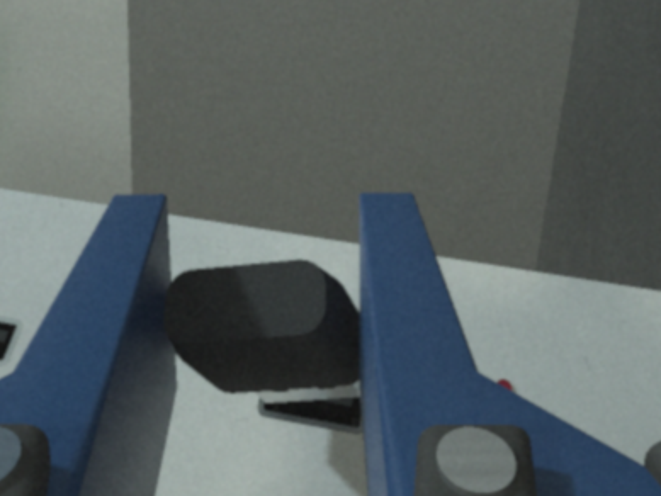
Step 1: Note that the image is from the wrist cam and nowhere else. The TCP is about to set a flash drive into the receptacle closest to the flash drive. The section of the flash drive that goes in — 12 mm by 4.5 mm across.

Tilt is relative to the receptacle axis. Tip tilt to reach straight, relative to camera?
6° toward the camera.
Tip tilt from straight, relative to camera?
6° away from the camera.
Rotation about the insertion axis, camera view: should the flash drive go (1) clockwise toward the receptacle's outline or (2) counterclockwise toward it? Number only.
1
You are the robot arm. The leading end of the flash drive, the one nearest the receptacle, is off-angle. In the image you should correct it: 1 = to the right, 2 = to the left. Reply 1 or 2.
2
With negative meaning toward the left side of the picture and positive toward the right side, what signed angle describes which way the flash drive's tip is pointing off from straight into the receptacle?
+12°
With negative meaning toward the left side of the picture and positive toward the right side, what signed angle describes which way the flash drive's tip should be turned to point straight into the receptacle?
-12°
